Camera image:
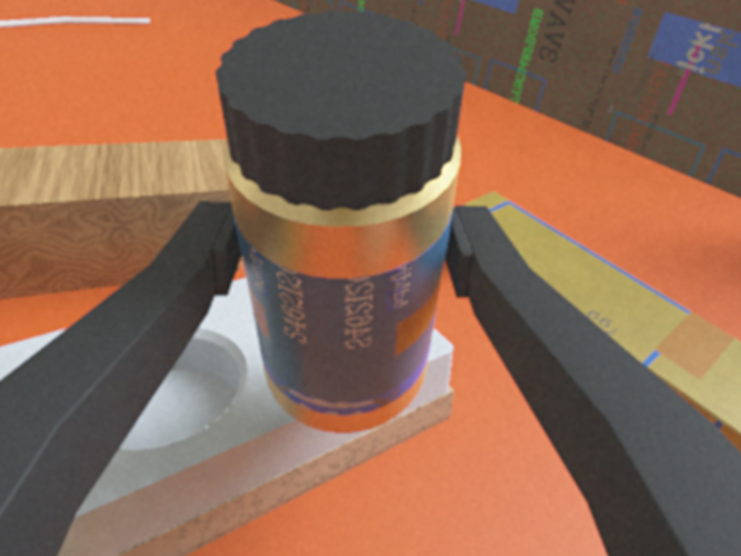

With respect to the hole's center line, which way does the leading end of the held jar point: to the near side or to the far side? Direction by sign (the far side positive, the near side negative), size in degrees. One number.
18
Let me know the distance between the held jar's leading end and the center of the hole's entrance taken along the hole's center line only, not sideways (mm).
15.4 mm
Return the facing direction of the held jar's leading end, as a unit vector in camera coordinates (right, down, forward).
[-0.03, 0.76, 0.65]
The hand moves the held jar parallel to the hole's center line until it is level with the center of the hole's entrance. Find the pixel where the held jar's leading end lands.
[345, 408]
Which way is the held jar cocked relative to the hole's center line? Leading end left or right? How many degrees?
Right, 5 degrees
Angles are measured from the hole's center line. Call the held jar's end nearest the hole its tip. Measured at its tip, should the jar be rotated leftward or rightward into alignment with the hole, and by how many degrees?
Leftward, 5°
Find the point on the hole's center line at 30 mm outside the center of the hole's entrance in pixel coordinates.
[147, 277]
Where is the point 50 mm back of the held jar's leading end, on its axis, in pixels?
[344, 198]
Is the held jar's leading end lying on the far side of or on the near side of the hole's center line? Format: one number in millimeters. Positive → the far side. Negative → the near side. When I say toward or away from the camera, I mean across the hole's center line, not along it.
-18.4
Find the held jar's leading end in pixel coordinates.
[346, 356]
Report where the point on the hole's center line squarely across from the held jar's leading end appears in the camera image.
[154, 329]
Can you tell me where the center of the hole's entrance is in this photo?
[160, 380]
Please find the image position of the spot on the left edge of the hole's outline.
[76, 391]
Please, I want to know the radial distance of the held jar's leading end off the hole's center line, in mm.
47.3 mm
